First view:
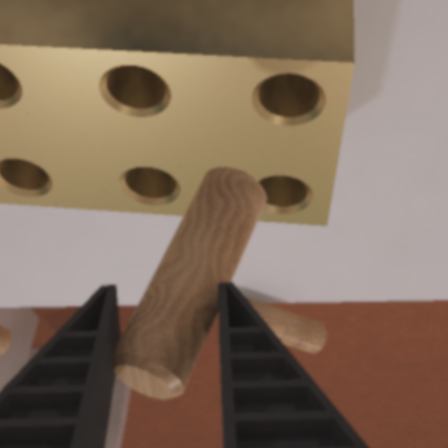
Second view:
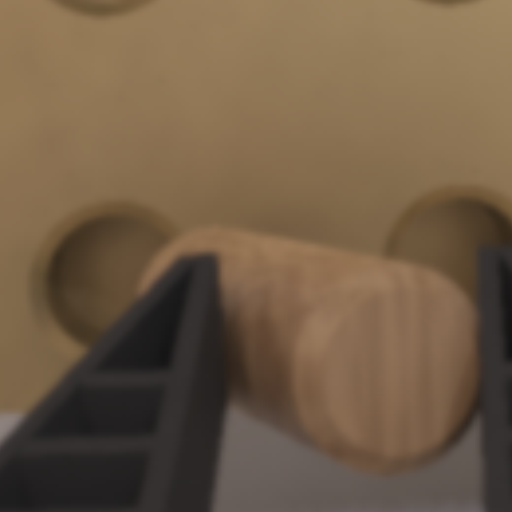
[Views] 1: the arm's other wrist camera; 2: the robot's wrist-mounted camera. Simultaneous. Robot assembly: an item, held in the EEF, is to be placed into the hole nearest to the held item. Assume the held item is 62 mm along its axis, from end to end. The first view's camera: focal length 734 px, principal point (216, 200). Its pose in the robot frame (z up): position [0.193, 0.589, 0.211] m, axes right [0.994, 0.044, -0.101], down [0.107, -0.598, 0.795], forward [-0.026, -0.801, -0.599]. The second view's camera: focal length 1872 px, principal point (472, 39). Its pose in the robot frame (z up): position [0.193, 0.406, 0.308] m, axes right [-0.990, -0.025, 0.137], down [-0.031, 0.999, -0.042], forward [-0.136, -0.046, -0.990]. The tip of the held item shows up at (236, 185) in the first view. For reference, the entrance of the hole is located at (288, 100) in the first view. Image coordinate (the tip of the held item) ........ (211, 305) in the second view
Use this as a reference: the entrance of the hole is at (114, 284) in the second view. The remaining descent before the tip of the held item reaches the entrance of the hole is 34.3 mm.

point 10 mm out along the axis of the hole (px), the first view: (287, 124)
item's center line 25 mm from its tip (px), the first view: (203, 255)
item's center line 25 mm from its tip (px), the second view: (274, 327)
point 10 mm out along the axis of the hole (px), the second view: (110, 291)
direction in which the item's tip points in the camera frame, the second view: [-0.39, 0.04, 0.92]
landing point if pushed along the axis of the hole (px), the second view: (211, 280)
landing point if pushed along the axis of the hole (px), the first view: (246, 97)

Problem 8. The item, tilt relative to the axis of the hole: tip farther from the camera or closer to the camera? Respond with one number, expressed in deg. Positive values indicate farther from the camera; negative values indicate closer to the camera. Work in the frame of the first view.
0

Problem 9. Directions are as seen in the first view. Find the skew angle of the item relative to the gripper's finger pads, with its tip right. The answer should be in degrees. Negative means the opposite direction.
+23

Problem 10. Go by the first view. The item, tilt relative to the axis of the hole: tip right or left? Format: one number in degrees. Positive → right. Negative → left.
+15

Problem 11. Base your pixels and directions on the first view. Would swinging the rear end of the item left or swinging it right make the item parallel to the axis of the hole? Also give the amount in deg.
15° right

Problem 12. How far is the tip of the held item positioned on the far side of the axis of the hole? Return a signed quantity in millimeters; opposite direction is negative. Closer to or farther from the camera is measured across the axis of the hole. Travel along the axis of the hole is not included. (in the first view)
0
